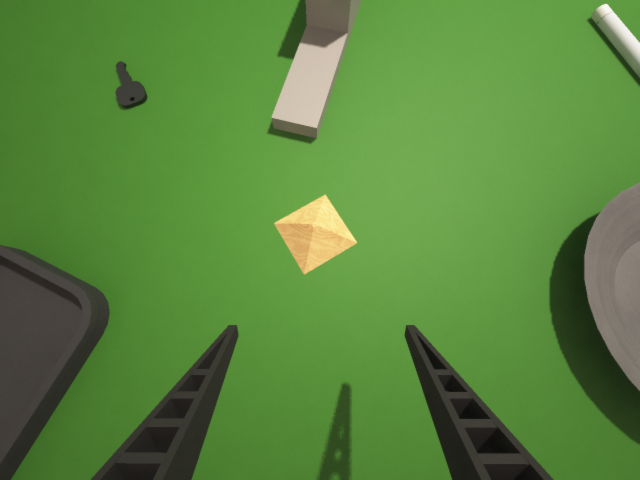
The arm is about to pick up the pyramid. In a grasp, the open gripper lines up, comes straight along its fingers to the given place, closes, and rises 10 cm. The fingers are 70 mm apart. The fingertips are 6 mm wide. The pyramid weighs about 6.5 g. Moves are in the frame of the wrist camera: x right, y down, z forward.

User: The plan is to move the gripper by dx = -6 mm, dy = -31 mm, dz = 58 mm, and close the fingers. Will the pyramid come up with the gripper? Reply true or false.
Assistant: false

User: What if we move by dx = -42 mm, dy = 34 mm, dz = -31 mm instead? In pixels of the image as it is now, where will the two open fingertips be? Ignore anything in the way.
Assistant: (68, 477) and (300, 478)

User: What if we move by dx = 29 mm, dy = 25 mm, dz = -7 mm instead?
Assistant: (306, 398) and (484, 398)

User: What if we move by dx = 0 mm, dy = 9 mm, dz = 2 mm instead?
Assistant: (239, 349) and (403, 349)

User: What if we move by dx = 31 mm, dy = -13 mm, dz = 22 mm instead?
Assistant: (312, 290) and (453, 290)
